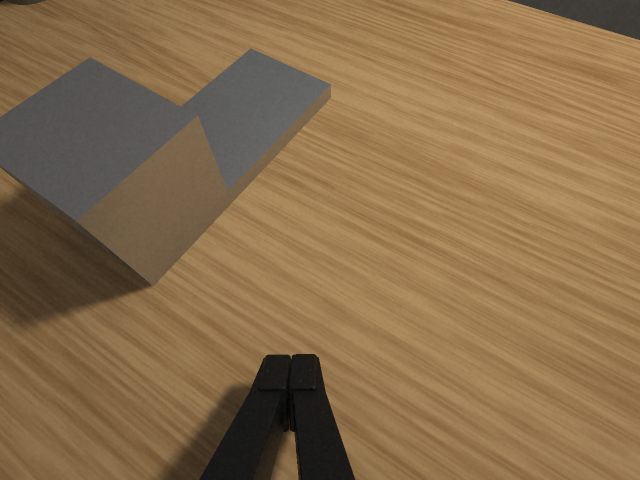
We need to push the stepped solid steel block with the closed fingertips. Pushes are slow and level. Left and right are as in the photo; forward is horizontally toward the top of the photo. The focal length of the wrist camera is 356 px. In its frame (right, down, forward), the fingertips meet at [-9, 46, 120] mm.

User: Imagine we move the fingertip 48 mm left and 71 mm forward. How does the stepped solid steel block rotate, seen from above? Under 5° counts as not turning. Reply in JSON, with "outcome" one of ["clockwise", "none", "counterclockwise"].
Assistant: {"outcome": "none"}
